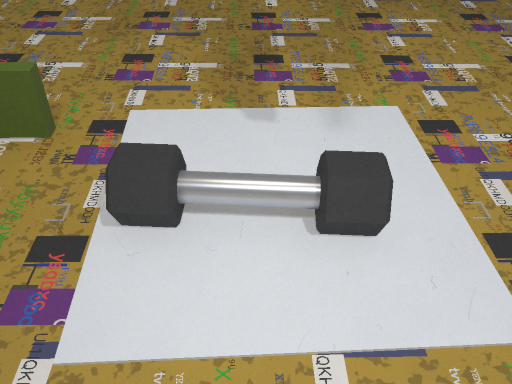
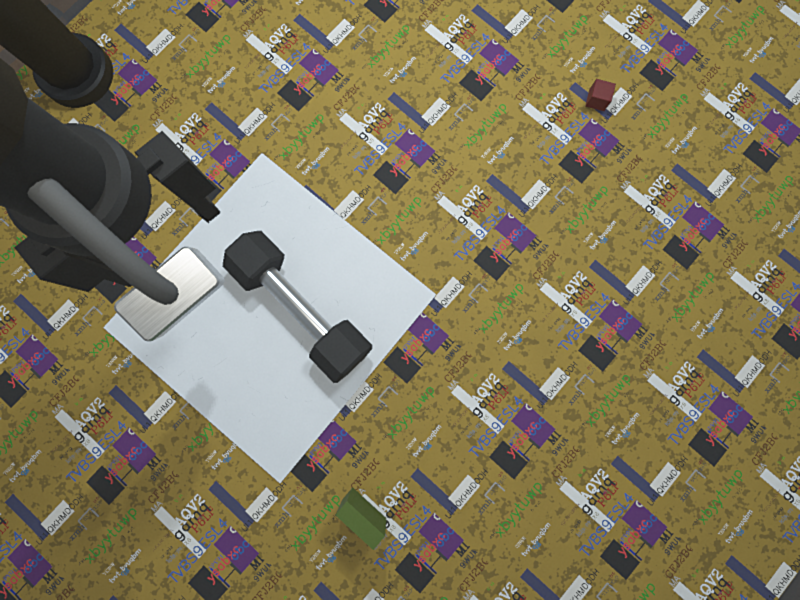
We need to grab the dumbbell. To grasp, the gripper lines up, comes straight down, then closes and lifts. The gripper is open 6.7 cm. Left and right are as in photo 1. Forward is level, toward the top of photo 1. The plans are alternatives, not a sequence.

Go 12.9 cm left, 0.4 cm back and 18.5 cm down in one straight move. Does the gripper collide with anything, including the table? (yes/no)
yes

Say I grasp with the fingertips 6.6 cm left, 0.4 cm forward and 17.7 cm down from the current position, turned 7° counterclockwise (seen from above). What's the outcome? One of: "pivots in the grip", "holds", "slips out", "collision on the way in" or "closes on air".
collision on the way in

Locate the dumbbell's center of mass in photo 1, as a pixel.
[249, 189]

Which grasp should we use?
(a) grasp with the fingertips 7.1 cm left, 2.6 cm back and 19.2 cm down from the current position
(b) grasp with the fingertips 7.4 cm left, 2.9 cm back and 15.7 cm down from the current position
(a)

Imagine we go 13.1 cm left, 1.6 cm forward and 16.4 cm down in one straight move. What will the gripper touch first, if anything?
The dumbbell
